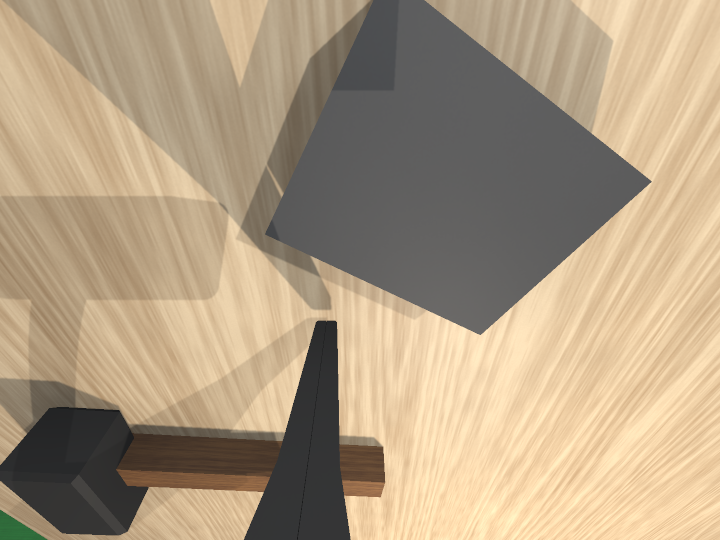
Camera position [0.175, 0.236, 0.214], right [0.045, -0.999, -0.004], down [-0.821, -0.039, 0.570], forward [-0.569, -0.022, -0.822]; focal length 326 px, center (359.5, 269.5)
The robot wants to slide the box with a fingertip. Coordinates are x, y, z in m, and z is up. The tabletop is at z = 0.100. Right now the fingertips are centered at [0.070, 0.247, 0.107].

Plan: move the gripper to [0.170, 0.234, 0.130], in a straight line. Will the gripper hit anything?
Yes.
